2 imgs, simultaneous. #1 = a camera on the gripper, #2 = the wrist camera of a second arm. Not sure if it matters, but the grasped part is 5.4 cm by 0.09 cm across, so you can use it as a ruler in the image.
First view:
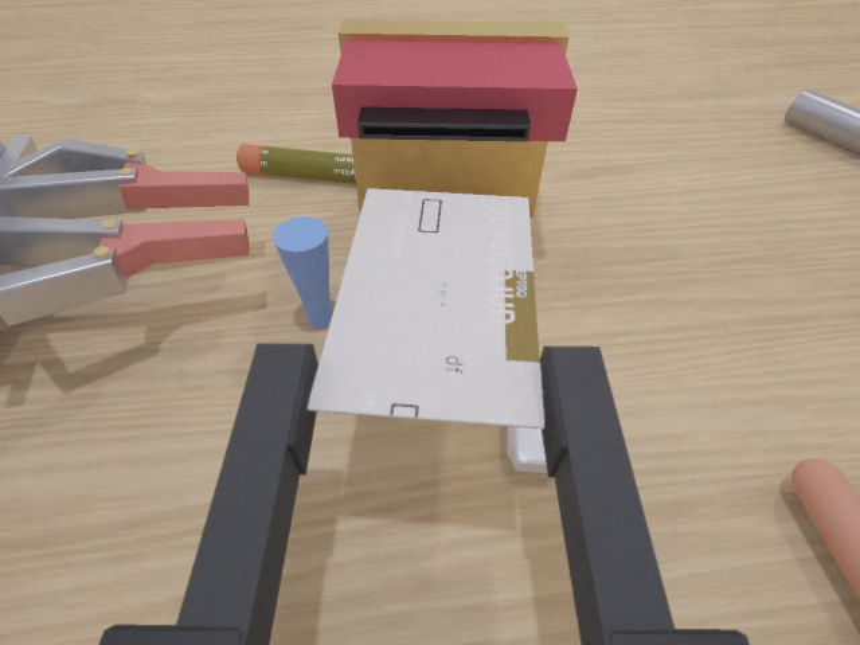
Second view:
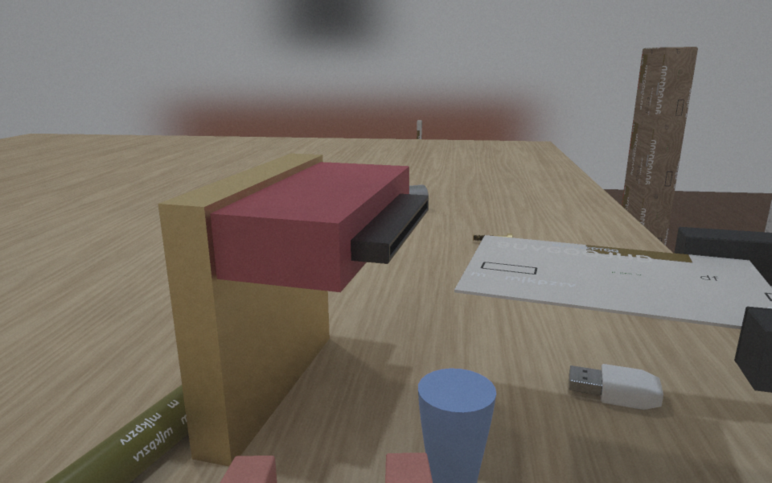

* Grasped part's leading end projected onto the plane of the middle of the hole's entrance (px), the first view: [447, 161]
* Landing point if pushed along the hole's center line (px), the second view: [412, 254]
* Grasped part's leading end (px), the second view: [471, 260]
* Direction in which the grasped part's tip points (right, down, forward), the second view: [-0.95, -0.10, 0.30]

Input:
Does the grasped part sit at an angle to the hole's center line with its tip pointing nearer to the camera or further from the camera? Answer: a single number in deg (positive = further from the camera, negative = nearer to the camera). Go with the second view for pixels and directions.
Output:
3
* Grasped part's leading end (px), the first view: [447, 193]
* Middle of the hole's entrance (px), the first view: [443, 132]
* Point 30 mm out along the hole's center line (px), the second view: [504, 231]
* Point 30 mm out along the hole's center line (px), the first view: [443, 183]
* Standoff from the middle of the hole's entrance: 20 mm
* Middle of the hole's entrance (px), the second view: [411, 224]
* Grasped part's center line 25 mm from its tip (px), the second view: [550, 268]

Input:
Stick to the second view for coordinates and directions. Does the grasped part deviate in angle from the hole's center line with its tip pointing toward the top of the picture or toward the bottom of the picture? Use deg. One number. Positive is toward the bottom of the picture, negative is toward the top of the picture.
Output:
-1

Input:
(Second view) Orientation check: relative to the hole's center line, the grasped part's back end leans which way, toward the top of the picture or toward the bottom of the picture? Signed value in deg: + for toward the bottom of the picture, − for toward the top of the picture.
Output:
1
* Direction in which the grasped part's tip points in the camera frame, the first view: [0.08, -0.76, 0.65]
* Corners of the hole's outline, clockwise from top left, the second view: [428, 200], [427, 208], [390, 257], [390, 247]

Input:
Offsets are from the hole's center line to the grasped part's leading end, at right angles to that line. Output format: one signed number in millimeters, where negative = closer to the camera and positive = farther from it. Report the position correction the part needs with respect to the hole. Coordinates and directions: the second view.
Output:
-5
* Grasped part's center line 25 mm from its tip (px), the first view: [442, 242]
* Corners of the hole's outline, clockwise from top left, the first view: [362, 127], [525, 130], [524, 138], [363, 135]
